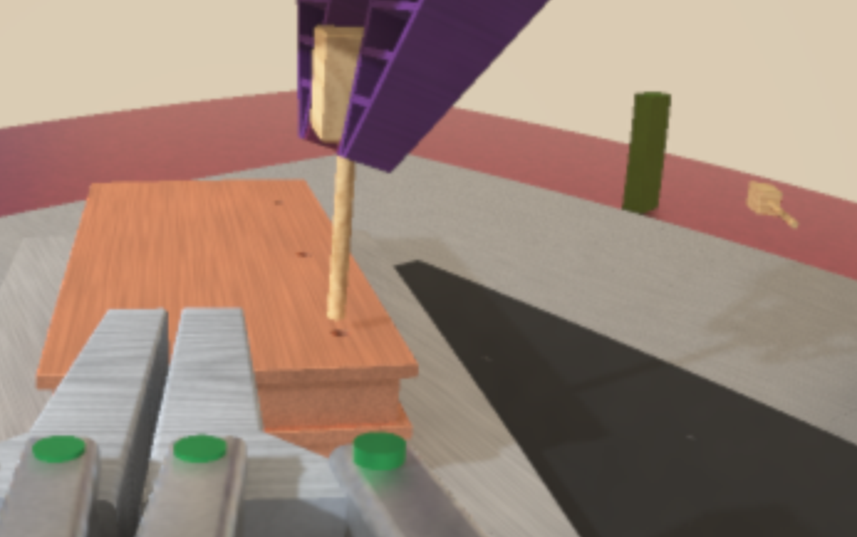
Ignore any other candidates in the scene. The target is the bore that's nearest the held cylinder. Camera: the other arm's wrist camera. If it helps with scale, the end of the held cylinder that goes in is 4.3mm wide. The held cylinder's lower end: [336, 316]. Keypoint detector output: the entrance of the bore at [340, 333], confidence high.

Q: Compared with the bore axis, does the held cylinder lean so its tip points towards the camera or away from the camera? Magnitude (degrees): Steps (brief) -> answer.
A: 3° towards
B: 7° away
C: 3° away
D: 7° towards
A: If it were straight, the held cylinder would be seen about 68° from end-on
It's seen about 65° from end-on
Its top leans 68 - 65 = 3° towards the camera, so its tip points away from the camera
Final answer: C
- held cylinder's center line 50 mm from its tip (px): [349, 113]
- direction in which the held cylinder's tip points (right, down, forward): [-0.02, 0.90, 0.43]
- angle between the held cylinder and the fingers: 20°
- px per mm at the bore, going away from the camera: 1.6
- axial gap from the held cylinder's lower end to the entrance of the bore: 3.6 mm
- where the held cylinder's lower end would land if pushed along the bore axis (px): [335, 329]
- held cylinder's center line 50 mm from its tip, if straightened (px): [344, 110]
